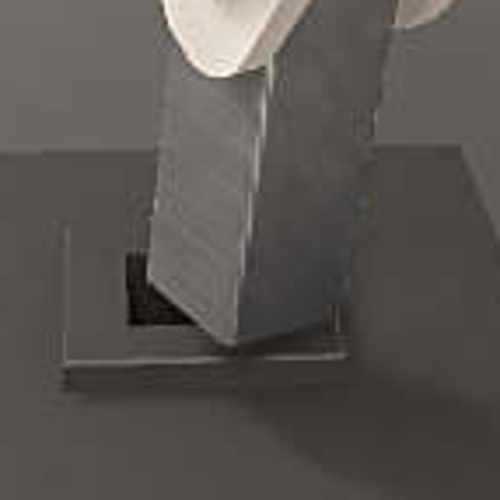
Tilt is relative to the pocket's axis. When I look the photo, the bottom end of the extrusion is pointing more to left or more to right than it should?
left

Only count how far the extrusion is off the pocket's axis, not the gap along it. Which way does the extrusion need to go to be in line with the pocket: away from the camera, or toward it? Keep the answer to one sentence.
It needs to go away from the camera.

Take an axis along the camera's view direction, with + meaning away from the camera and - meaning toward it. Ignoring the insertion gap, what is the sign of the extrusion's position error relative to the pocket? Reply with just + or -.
-

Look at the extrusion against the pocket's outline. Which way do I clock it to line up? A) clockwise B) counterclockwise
A

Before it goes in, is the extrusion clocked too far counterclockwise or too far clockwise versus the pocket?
counterclockwise

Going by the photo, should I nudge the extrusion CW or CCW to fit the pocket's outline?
Nudge it 32° CW.

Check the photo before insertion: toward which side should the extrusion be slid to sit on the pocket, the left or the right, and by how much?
The left, 5 mm

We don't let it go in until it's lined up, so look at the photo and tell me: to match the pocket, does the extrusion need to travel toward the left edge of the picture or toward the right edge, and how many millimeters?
Toward the left edge, 5 mm

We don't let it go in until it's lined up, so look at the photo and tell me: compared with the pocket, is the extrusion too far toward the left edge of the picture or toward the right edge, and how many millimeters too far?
Toward the right edge, 5 mm
